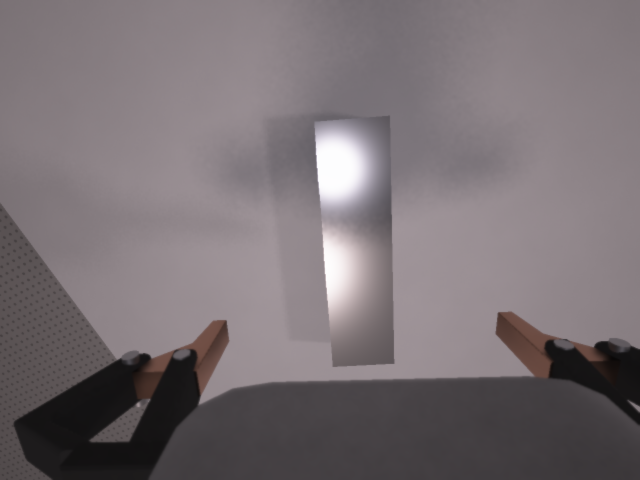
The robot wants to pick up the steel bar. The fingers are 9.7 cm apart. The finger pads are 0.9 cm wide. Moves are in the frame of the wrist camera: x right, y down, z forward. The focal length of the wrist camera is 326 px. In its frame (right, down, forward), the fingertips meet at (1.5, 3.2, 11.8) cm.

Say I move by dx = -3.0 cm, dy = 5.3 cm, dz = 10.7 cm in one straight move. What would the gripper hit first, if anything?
The steel bar

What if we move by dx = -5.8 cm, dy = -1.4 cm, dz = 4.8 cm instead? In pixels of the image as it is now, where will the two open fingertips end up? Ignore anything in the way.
(141, 276) and (330, 270)

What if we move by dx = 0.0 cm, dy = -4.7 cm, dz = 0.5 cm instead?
(231, 205) and (489, 194)
